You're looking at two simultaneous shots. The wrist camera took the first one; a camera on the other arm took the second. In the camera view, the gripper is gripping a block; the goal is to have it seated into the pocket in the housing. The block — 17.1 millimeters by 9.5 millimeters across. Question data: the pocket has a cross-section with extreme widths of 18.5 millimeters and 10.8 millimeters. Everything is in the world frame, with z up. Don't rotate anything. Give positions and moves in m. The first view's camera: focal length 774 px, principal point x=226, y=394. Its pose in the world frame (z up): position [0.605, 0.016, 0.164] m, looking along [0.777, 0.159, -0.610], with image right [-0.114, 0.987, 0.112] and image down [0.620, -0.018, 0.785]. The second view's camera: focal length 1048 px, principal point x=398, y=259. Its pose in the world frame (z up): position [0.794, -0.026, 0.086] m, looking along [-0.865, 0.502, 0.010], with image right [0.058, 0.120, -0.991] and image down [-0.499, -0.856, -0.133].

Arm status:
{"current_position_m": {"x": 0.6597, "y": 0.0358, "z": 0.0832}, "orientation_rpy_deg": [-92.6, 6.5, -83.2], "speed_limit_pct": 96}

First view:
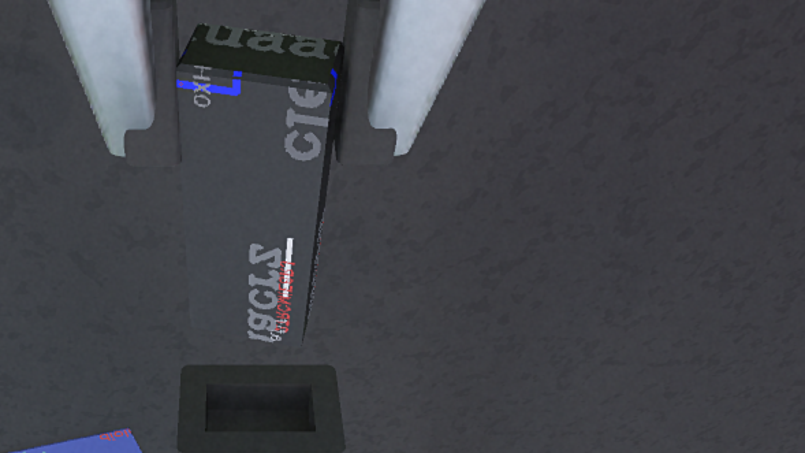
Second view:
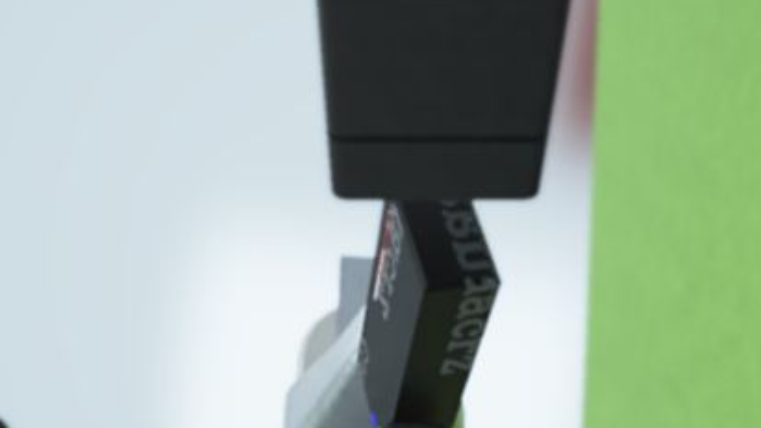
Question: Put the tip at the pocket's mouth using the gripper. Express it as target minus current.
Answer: {"x": 0.0188, "y": 0.0035, "z": 0.0033}
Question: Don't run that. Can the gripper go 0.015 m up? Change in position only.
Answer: {"x": 0.0000, "y": 0.0000, "z": 0.0150}
